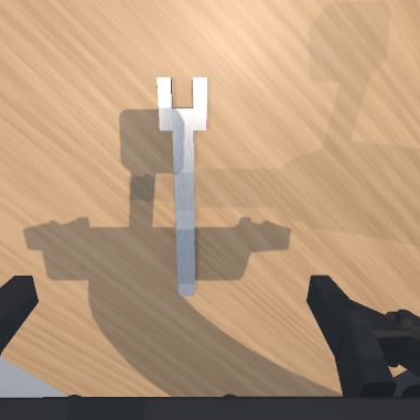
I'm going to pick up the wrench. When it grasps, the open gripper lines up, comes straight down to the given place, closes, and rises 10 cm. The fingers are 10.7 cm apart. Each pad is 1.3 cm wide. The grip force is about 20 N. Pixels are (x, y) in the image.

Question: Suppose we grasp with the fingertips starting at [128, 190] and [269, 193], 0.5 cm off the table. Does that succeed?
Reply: Yes.
